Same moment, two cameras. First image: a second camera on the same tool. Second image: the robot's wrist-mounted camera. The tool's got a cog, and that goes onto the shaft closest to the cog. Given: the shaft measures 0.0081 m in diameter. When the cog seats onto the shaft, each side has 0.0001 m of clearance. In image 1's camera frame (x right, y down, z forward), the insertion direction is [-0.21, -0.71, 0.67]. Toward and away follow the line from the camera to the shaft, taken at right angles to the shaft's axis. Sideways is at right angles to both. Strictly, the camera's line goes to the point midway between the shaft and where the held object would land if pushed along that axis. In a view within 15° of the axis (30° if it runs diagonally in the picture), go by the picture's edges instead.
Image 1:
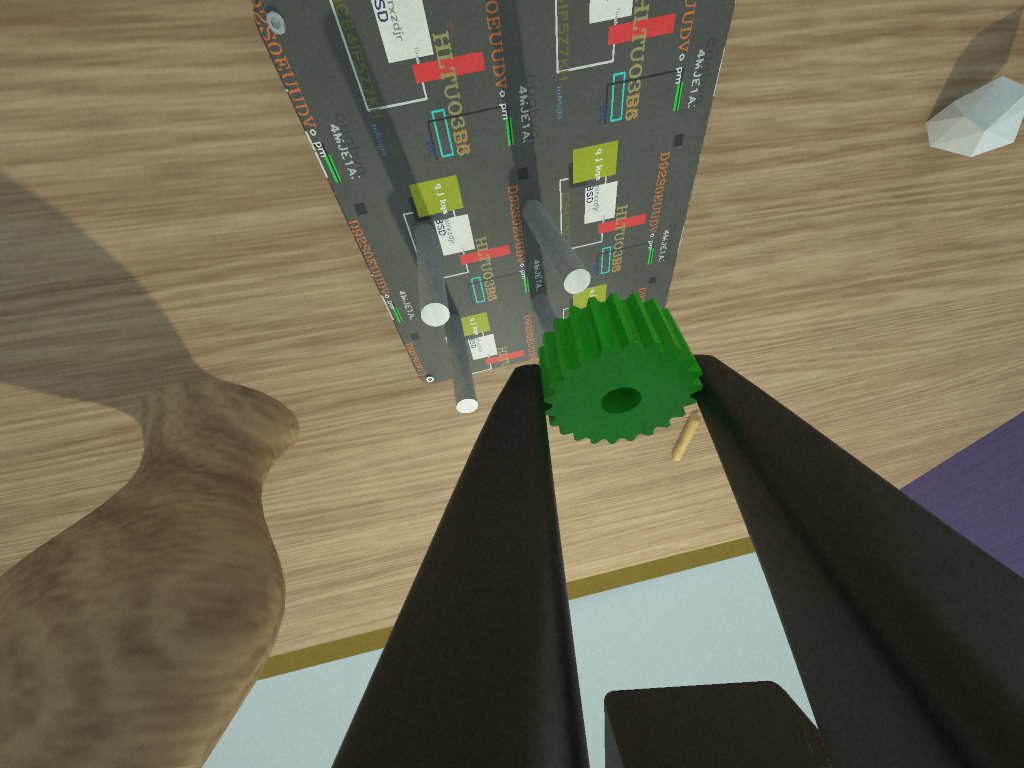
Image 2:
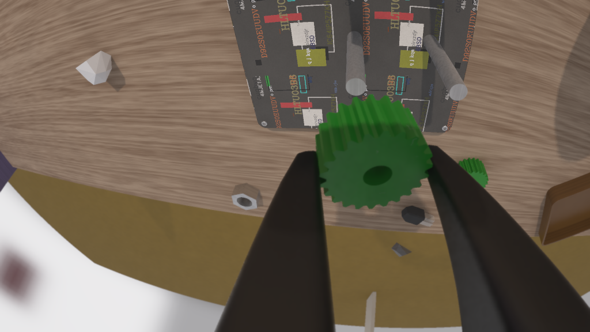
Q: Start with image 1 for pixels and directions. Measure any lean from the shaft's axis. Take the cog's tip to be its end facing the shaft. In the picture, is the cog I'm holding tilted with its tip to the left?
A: No
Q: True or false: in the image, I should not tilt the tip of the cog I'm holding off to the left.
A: False
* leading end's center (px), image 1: [605, 350]
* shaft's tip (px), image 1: [577, 281]
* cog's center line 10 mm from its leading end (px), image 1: [615, 381]
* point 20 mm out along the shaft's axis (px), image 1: [603, 322]
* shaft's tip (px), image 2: [355, 87]
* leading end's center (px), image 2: [366, 138]
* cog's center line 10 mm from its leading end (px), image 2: [373, 161]
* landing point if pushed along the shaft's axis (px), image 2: [364, 87]
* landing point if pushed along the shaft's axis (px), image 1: [566, 284]
